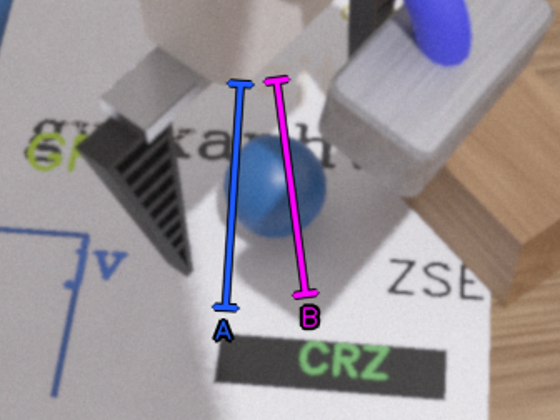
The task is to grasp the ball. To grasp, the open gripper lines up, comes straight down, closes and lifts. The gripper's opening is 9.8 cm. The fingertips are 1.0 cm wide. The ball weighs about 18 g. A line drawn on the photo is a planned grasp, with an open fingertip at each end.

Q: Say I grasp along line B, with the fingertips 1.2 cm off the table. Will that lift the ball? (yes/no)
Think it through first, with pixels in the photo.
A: Open fingertips: (276, 80) and (305, 294)
Way in: clear.
The fingers overlap it by 2.7 cm from their tips.
Width at the pads: 3.7 cm
Once gripped, the pads press on it about 10° from head-on.
Weight: about 18 g
Center of mass: (275, 186), 0.6 cm horizontally from the middle of where it's gripped
The pads can hold that.
Answer: yes
